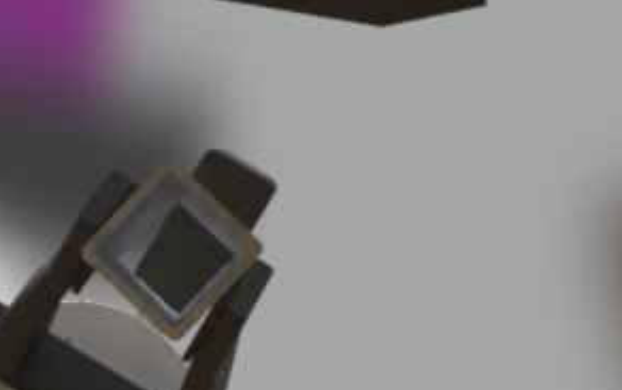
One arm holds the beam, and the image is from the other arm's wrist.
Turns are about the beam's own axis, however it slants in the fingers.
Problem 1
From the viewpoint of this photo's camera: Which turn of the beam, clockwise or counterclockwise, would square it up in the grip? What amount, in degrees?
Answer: 11.5° counterclockwise

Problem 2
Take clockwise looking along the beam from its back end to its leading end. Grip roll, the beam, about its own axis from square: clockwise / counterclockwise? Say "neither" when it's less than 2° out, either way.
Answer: counterclockwise

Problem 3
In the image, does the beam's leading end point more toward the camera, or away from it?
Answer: toward

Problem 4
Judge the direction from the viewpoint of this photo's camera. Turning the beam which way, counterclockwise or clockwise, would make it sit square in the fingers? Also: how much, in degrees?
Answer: 11.5° counterclockwise
